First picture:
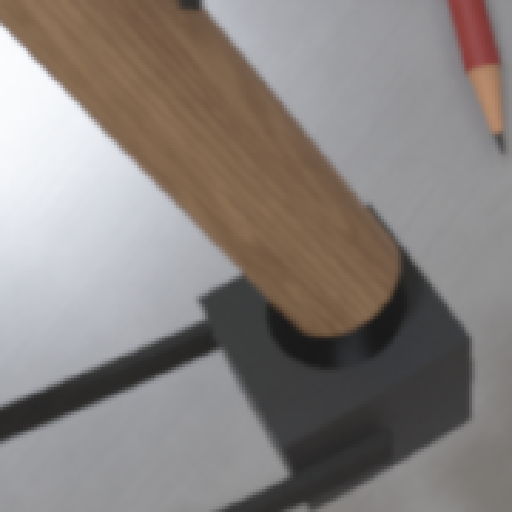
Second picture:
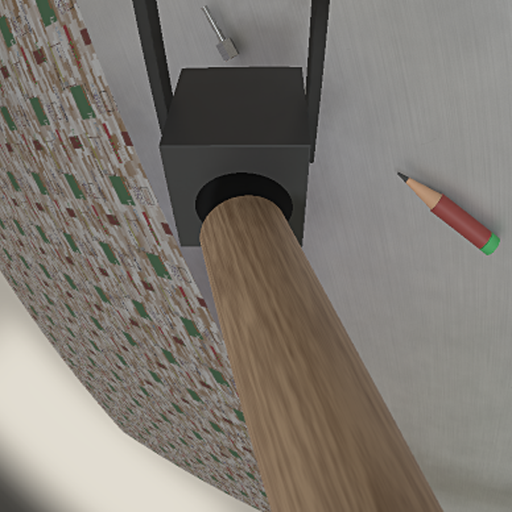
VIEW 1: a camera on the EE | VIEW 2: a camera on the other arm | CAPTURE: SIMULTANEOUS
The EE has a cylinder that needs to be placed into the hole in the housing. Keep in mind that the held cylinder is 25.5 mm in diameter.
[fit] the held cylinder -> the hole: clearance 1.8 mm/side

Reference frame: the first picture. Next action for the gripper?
Swing the cylinder's back end 19 deg to the right and 9 deg nearer to the camera, pivoting on its leading end. Move the cylinder 2.3 mm to the left. Then slide it straight in.
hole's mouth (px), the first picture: (336, 305)
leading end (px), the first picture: (341, 279)
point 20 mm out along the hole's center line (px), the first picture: (323, 254)
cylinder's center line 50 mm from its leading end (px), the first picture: (201, 123)
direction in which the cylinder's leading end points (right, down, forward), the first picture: [0.60, 0.65, 0.47]
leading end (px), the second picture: (243, 234)
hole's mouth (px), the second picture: (243, 208)
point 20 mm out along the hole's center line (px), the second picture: (241, 262)
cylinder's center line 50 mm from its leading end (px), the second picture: (294, 364)
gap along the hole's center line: 7.9 mm
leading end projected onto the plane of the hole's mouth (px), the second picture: (244, 214)
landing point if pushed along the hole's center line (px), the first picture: (346, 299)

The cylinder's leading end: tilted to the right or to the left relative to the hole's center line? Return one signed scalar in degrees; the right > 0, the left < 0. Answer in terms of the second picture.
-13

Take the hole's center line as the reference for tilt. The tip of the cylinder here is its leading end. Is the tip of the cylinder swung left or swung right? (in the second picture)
It's swung left.
